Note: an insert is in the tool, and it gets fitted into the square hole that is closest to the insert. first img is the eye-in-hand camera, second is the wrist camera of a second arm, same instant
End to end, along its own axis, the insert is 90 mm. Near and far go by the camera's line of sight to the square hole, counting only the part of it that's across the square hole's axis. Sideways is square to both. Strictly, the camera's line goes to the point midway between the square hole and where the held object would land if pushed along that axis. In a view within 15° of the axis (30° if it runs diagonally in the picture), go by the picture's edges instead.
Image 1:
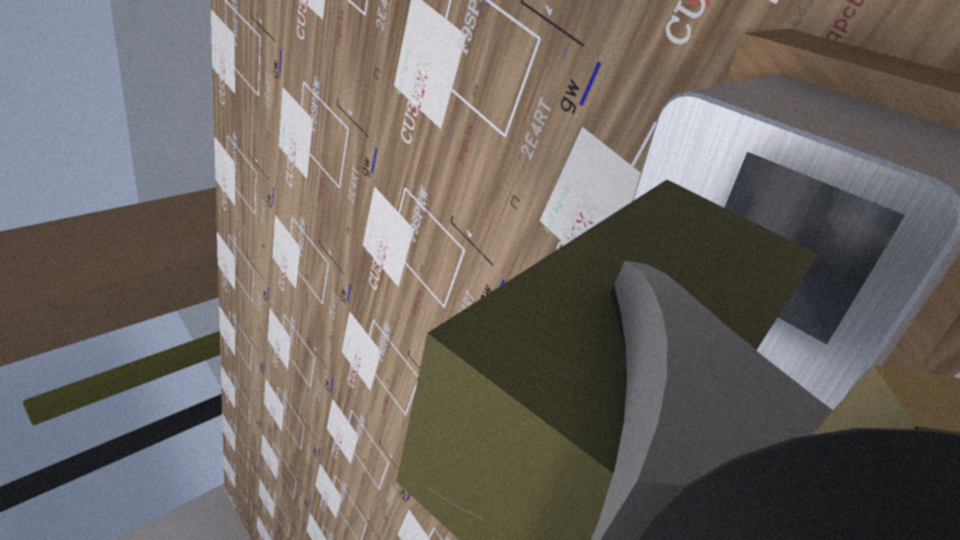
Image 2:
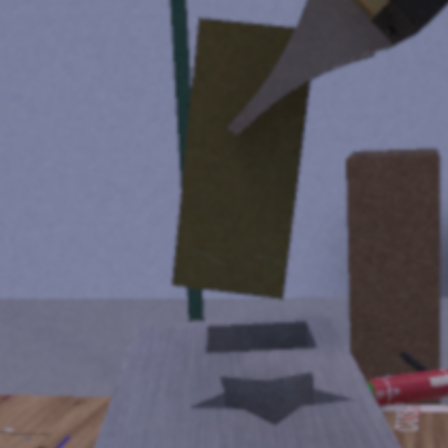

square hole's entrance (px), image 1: (786, 247)
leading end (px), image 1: (704, 277)
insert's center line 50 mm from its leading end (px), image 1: (616, 368)
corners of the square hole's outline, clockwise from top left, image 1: (747, 151), (905, 215), (826, 344), (697, 272)
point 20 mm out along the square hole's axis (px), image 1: (753, 269)
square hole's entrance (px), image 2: (259, 336)
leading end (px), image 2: (231, 282)
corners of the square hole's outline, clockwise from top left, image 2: (207, 325), (306, 321), (317, 348), (206, 353)
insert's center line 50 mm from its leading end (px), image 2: (246, 145)
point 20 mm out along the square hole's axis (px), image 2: (256, 284)
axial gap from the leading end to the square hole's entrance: 22.9 mm
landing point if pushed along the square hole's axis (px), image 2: (234, 342)
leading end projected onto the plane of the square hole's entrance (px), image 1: (744, 253)

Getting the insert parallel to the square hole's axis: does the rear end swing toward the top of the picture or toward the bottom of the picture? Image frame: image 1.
up

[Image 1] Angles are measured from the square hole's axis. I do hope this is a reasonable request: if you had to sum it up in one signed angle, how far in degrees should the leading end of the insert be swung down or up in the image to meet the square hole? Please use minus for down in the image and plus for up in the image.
-8°

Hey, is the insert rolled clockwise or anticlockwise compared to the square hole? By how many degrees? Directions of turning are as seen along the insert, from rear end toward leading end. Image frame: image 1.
clockwise, 5°

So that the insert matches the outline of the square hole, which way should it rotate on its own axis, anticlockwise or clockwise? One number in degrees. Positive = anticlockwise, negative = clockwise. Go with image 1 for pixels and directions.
5

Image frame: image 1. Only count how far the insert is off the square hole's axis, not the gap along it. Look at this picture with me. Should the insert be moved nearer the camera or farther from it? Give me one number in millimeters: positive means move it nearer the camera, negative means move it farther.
+10.8 mm

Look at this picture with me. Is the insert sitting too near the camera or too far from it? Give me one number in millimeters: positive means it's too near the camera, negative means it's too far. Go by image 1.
-10.8 mm

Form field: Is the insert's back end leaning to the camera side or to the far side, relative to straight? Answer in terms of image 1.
The back end leans 5° to the camera side.

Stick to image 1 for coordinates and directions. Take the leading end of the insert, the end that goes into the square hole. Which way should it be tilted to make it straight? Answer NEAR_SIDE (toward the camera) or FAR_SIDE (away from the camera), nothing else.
NEAR_SIDE

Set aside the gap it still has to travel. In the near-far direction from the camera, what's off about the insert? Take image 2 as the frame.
It's too near the camera.
